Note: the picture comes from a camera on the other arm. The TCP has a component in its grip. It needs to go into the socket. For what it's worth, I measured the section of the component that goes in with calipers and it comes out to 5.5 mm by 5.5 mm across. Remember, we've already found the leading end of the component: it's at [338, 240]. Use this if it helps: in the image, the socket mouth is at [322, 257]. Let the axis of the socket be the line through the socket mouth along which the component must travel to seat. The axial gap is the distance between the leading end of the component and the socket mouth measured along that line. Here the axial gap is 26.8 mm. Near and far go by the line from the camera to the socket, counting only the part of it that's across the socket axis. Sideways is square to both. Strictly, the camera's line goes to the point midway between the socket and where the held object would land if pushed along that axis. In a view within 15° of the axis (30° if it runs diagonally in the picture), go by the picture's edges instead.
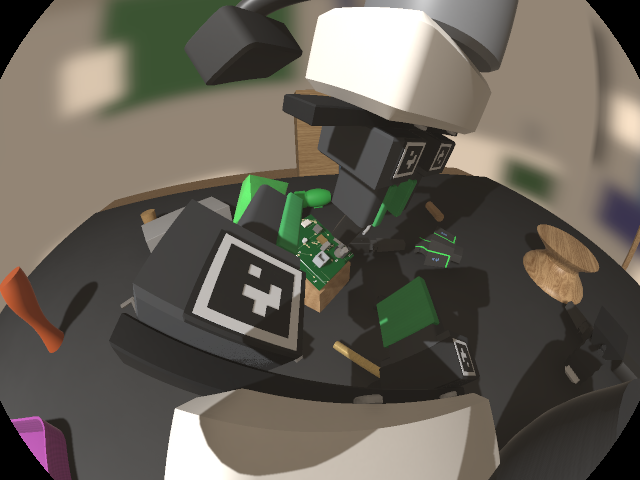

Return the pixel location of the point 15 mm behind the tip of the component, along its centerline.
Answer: [350, 226]
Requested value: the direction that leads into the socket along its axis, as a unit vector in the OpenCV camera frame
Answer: [-0.40, 0.58, 0.71]
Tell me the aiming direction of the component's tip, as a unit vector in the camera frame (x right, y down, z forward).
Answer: [-0.43, 0.56, 0.71]
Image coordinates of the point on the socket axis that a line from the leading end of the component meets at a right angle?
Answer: [339, 235]
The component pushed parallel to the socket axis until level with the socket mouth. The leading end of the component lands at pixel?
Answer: [321, 261]
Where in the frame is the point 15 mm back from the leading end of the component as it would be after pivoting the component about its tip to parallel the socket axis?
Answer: [349, 225]
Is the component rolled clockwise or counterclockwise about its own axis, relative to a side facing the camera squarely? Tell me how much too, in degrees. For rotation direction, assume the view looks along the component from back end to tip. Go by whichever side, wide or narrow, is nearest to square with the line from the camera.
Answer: Unclear from this view: somewhere between 29 degrees clockwise and 14 degrees counterclockwise. I'd look again from closer, or from another side.
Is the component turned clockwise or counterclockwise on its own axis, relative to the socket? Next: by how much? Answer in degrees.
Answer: Can't tell exactly from this view: probably between 23 degrees clockwise and 20 degrees counterclockwise. A closer look or another angle would help.
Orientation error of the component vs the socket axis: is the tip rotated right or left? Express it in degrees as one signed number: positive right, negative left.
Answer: -2
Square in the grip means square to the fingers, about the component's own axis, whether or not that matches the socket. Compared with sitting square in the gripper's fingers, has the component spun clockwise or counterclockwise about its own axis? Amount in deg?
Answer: Hard to tell from this view: somewhere between 0 degrees and 43 degrees counterclockwise. A closer look or another angle would help.
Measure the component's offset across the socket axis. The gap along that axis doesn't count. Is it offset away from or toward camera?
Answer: Toward
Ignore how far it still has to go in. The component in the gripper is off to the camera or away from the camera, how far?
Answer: To the camera, 4 mm.
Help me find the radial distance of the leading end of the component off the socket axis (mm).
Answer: 4 mm
